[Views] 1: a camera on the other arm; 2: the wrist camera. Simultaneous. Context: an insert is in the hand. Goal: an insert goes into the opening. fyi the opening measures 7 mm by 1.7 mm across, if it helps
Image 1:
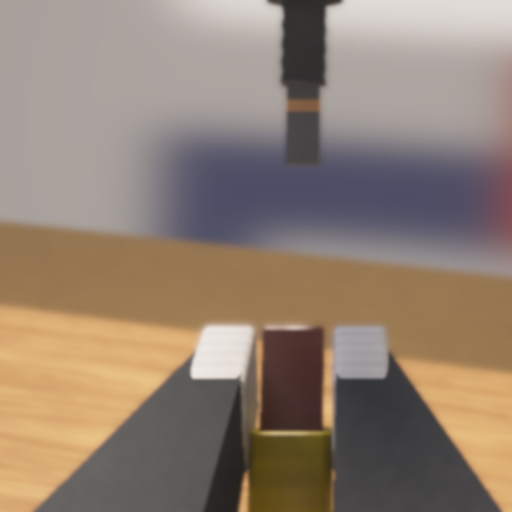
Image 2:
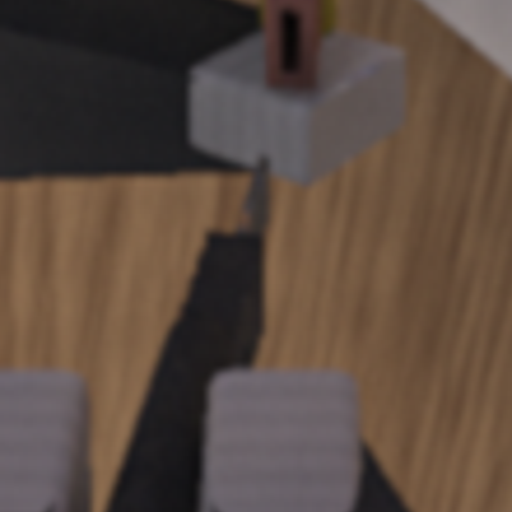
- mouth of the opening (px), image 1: (294, 326)
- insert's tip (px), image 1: (302, 165)
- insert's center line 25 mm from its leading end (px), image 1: (304, 31)
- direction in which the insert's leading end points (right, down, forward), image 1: [0.00, 0.98, -0.21]
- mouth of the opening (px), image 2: (290, 42)
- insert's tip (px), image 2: (264, 188)
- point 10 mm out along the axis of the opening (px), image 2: (284, 87)
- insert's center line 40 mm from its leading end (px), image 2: (173, 489)
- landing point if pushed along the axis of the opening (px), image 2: (283, 51)
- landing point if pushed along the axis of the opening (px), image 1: (299, 326)
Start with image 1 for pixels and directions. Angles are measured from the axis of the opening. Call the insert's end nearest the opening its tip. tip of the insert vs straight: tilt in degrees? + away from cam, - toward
+4.3°
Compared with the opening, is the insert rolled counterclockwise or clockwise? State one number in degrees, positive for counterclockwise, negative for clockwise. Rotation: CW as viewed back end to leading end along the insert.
0.0
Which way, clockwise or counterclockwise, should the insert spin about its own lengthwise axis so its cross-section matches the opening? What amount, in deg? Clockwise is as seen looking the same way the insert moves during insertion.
0.0°
